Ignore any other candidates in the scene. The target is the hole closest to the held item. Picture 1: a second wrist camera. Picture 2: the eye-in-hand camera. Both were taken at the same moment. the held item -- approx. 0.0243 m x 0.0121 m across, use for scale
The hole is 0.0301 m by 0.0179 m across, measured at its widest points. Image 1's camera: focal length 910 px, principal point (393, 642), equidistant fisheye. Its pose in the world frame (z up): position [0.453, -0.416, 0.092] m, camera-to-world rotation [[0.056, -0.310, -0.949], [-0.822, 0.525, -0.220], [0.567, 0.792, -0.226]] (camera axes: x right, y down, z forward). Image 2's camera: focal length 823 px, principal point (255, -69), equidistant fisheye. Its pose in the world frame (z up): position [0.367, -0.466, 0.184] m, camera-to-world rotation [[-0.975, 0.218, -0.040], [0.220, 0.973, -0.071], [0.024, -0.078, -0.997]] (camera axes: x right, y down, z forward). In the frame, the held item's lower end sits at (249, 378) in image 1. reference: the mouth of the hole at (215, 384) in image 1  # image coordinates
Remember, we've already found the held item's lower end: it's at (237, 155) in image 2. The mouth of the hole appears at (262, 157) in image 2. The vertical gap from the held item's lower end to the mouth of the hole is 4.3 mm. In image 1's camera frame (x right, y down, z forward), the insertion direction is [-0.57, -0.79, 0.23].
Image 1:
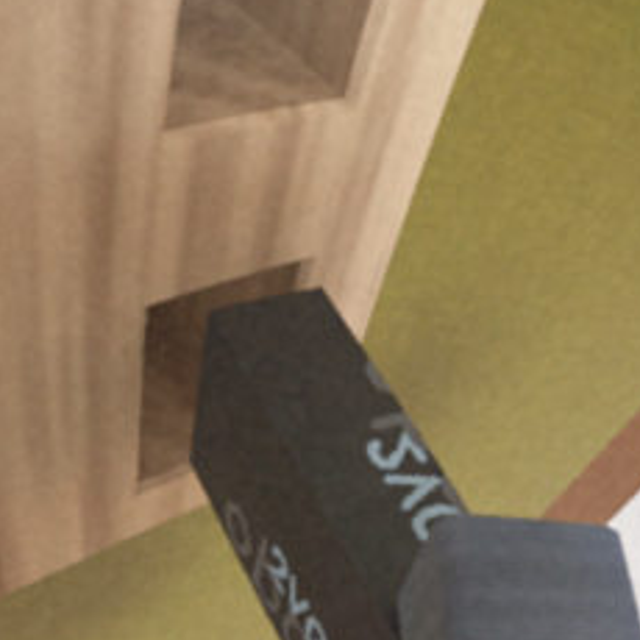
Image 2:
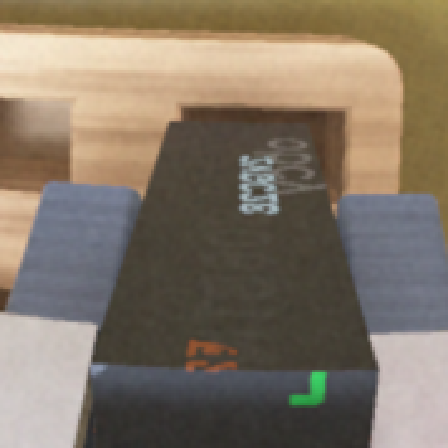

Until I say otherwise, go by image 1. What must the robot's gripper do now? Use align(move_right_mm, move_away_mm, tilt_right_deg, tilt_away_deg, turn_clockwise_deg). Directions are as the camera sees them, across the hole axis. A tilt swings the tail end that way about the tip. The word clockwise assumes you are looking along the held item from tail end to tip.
align(-3.3, 3.4, 6, 3, 0)
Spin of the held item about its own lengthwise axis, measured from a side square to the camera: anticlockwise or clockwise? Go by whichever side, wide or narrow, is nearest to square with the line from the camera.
clockwise
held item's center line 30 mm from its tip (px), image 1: (381, 610)
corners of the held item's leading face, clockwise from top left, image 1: (208, 308), (321, 285), (282, 434), (188, 461)
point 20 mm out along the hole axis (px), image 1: (310, 516)
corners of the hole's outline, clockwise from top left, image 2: (180, 107), (346, 110), (343, 205), (179, 202)
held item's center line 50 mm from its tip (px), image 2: (235, 280)
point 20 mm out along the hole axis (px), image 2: (266, 182)
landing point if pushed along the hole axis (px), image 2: (237, 150)
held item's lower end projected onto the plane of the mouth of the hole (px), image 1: (230, 352)
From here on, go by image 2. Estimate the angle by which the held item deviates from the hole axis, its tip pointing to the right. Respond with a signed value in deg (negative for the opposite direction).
0
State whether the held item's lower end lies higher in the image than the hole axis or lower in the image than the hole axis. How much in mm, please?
higher, 1 mm
